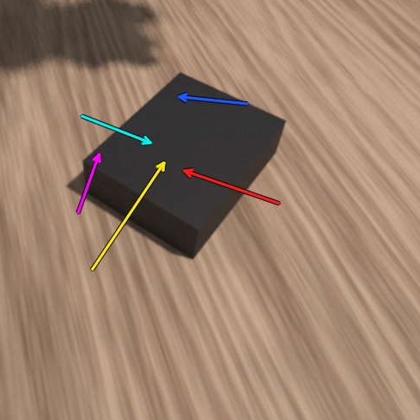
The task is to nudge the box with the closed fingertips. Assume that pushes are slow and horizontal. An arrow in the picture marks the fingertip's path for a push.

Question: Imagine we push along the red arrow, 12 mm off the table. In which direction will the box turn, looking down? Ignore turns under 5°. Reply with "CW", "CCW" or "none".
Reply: CW
